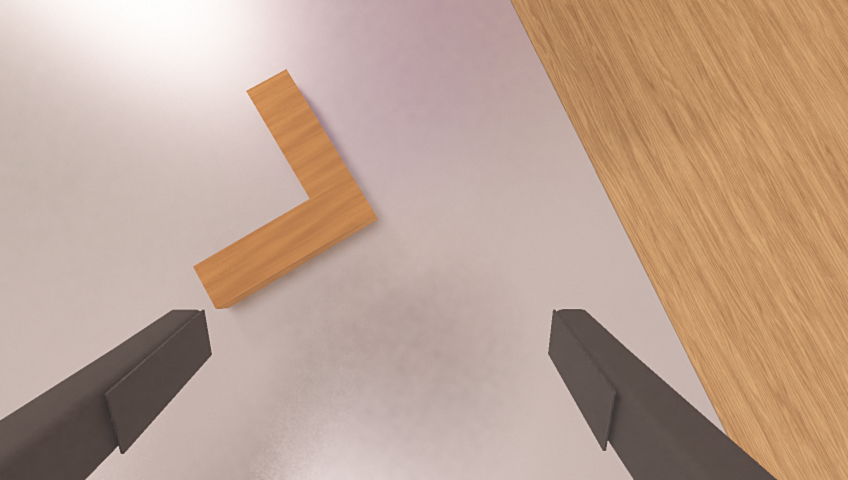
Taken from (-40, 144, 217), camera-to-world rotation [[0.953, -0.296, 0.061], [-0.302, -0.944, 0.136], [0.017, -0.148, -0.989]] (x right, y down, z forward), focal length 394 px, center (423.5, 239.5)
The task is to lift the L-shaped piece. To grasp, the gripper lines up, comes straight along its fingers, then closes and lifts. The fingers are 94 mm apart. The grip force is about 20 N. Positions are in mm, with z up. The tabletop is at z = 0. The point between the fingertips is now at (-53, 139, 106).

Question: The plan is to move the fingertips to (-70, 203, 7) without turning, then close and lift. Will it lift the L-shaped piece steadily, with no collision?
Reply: Yes

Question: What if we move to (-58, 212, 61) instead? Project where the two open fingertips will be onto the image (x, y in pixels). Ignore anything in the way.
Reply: (211, 154) and (439, 155)

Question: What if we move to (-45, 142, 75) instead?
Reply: (273, 310) and (537, 309)
